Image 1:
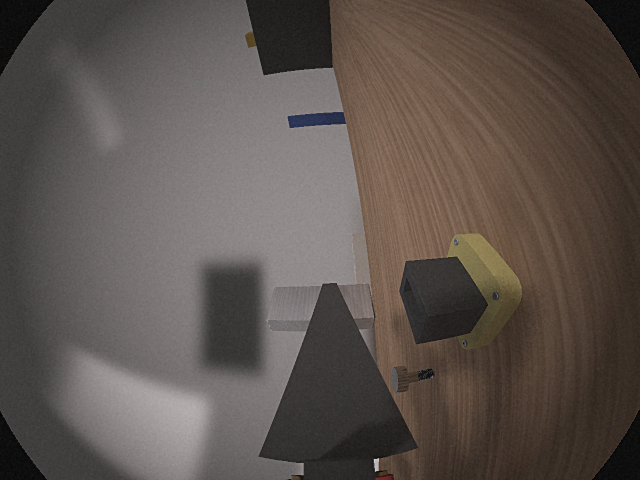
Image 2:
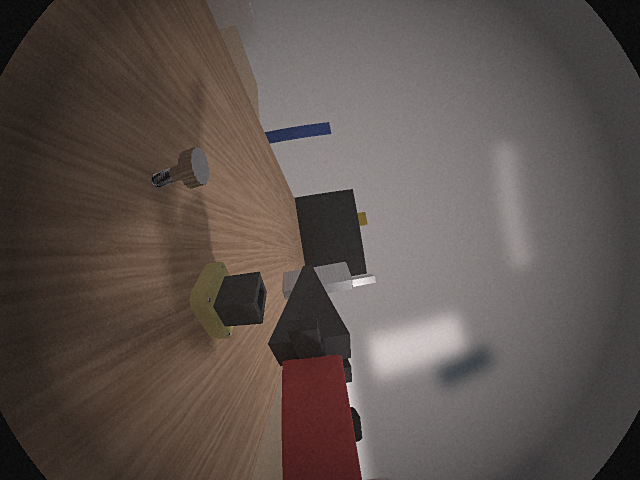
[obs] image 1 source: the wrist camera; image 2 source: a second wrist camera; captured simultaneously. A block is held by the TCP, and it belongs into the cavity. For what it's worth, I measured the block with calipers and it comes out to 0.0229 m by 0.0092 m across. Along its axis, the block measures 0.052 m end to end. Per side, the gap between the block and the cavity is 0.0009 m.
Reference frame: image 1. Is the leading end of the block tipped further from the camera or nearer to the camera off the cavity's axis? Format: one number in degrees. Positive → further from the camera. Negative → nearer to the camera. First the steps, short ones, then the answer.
If it were straight, the block would be seen about 80° from end-on
It's seen about 81° from end-on
Its rear end leans 81 - 80 = 1° further from the camera, so its leading end points nearer to the camera
Answer: -1
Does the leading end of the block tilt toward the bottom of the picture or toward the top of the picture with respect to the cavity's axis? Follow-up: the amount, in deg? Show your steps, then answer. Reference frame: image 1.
Leading end at [371, 305]
50 mm back along its center line: [275, 308]
If it were straight, that would be at [274, 309]
The difference has a component of 1.4 px toward the top of the picture
At about 1.89 px/mm, that's 1.4 / 1.89 = 0.7 mm
Its rear end leans asin(0.7 / 50) = 1° that way, so its leading end points toward the bottom of the picture
Answer: 1° down
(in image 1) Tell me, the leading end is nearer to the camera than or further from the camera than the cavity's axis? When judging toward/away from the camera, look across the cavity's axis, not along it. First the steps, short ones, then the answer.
Image 1: leading end at [371, 305], cavity at [411, 301]
Image 2: leading end at [283, 286], cavity at [261, 296]
Let g be the gap along the axis, d the offset away from image 1's camera, and s the offset downward in image 1
s ≈ -0.3 mm
In image 1 it looks 20.2 mm out along the axis: 0.94 g + 0.34 d = 20.2
In image 2 it looks -5.9 mm across the axis (down is positive): -1.0 d + 0.04 s = -5.9
Solving: g = 19.4 mm, d = 5.9 mm
Answer: further
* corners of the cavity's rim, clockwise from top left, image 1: [406, 277], [421, 314], [415, 328], [403, 291]
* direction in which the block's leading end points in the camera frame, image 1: [1.00, -0.05, -0.07]
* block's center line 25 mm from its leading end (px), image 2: [315, 280]
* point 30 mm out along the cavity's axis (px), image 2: [298, 291]
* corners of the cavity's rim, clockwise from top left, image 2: [260, 281], [264, 291], [261, 312], [257, 302]
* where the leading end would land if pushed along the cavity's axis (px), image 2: [260, 289]
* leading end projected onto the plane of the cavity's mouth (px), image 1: [407, 301]
